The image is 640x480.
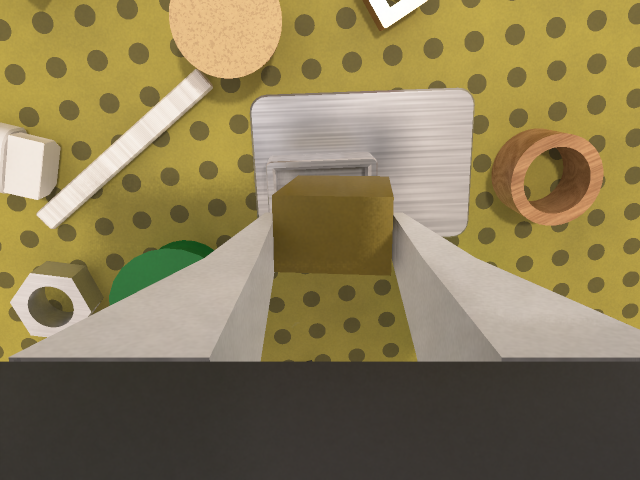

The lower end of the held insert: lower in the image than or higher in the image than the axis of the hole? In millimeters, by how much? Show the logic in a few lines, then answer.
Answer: Tip at [342, 205], hole at [323, 201]
Gap along the axis ≈ 18.3 mm
Pushed straight in, it lands at [338, 193]
Its miss has a component of 7.9 px toward the top of the picture
Scale that way ≈ 2.78 px/mm
Offset = 7.9 / 2.78 = 2.8 mm
Final answer: Higher, 2.8 mm

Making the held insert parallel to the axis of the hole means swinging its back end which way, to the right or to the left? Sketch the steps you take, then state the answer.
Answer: Tip at [342, 205]
30 mm back along its center line: [336, 224]
If it were straight, that would be at [352, 232]
The difference has a component of 16.4 px to the left
At about 3.82 px/mm, that's 16.4 / 3.82 = 4.3 mm
Its back end leans asin(4.3 / 30) = 8° that way, so its tip points to the right
Final answer: Right

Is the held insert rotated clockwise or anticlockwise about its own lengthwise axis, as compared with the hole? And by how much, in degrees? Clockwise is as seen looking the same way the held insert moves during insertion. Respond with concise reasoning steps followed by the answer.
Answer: Across its tip, its midline runs from [298, 204] to [387, 206]
Matched to the hole, that would run from [298, 206] to [387, 204]
So it's rolled about 2° clockwise
Final answer: Clockwise, 2°

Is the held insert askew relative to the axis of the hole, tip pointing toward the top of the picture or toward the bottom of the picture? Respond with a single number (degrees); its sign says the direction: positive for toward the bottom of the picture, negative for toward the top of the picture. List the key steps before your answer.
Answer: Tip at [342, 205]
30 mm back along its center line: [336, 224]
If it were straight, that would be at [352, 232]
The difference has a component of 7.9 px toward the top of the picture
At about 3.68 px/mm, that's 7.9 / 3.68 = 2.1 mm
Its back end leans asin(2.1 / 30) = 4° that way, so its tip points toward the bottom of the picture
Final answer: +4
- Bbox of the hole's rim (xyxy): [275, 167, 368, 233]
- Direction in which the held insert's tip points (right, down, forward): [0.10, -0.23, 0.97]
